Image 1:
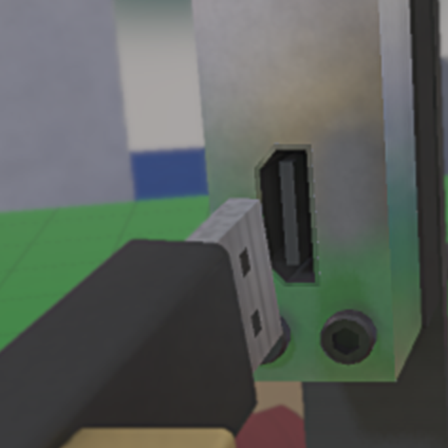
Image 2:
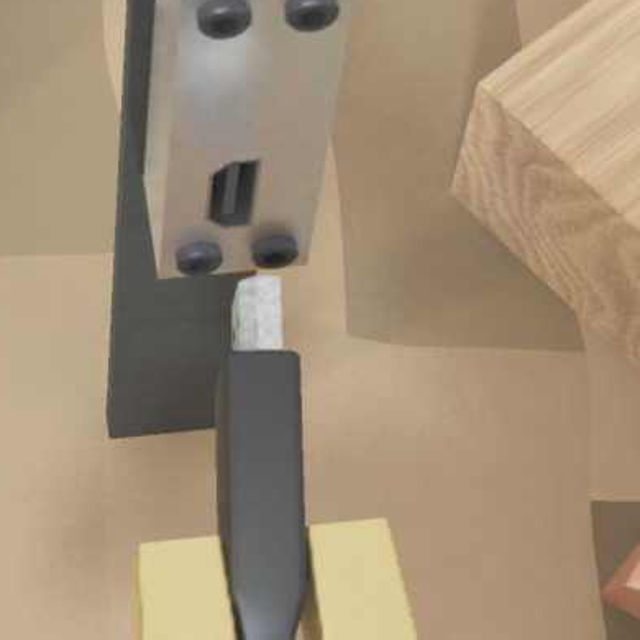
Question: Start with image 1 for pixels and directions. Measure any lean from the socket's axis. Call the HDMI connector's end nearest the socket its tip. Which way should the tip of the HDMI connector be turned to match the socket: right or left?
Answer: Left

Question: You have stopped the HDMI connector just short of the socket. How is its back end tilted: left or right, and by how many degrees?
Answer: Left, 6°

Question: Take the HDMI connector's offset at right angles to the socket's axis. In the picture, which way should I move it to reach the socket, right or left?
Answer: left

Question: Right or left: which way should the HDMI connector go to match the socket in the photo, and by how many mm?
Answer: Left, 0.8 mm

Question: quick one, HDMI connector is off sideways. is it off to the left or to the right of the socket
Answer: to the right

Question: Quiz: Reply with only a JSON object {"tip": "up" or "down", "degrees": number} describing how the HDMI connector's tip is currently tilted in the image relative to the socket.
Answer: {"tip": "up", "degrees": 11}

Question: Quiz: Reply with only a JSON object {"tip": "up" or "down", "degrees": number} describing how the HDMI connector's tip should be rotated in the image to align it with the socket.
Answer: {"tip": "down", "degrees": 11}

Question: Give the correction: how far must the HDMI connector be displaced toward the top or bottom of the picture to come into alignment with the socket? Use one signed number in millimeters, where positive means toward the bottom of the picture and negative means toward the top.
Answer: -0.7 mm

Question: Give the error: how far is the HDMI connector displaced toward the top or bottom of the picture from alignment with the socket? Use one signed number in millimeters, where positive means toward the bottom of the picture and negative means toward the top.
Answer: +0.7 mm
